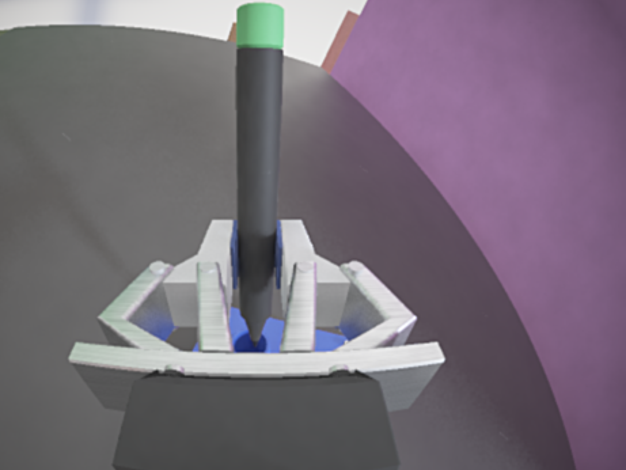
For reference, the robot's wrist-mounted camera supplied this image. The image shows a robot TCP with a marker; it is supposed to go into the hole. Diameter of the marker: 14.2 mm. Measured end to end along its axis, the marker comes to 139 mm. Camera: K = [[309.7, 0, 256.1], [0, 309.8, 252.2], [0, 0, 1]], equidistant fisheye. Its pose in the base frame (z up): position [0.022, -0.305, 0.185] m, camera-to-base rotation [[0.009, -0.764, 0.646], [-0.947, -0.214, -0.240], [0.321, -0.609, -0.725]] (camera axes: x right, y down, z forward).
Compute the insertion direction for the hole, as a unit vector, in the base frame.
[-0.11, -0.32, -0.94]
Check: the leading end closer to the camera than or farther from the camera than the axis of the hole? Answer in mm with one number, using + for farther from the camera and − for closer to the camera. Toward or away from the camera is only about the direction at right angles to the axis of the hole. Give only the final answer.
-2.8
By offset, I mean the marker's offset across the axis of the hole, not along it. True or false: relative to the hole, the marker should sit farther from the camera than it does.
True
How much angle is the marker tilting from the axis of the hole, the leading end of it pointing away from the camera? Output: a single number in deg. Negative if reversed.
-11
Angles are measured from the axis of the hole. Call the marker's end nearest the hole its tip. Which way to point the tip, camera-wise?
Away from the camera.
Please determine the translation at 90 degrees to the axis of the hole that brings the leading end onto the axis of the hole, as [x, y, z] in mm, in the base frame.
[2.7, 2.3, -1.1]
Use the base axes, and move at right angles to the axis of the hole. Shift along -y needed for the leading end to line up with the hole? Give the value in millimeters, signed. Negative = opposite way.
-2.3
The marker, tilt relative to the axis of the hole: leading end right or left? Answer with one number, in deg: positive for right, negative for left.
-1
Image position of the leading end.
(255, 345)
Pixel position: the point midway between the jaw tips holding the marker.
(256, 241)
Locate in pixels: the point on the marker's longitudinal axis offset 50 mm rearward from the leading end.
(256, 260)
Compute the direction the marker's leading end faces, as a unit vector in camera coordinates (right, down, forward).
[-0.01, 0.84, 0.54]
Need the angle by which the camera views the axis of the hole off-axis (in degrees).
30°
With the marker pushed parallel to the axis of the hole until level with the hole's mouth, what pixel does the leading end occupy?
(255, 348)
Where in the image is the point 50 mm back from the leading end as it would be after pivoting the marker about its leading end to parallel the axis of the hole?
(254, 277)
